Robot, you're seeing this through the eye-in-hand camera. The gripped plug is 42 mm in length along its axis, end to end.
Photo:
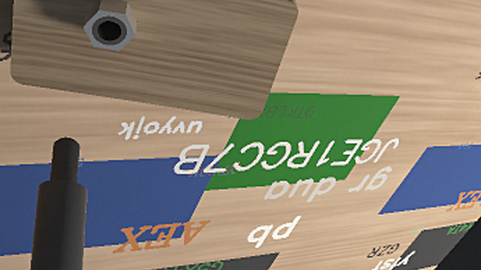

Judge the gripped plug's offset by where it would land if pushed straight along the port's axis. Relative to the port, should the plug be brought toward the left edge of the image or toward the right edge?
It should be brought toward the right edge.
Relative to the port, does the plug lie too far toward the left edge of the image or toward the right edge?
It lies too far toward the left edge.
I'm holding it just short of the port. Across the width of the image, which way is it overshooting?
To the left.
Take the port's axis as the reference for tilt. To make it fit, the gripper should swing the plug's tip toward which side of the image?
Right
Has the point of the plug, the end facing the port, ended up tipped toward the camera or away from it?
Toward the camera
